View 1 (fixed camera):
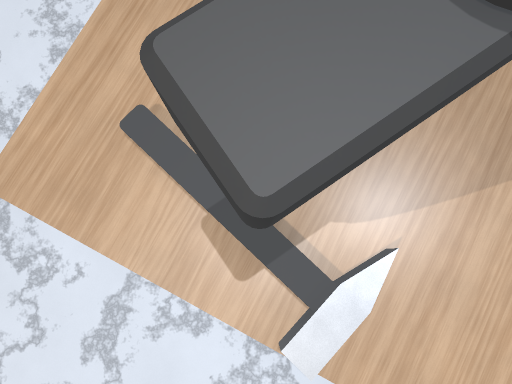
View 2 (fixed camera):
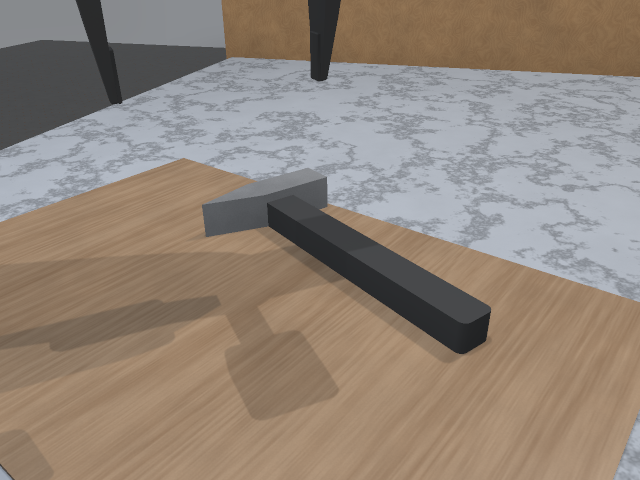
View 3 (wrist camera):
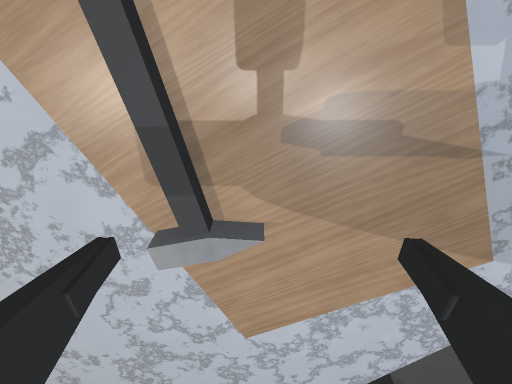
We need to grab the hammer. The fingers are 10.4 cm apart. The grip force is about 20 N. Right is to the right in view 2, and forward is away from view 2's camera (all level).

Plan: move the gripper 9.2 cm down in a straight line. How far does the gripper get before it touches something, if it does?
All the way
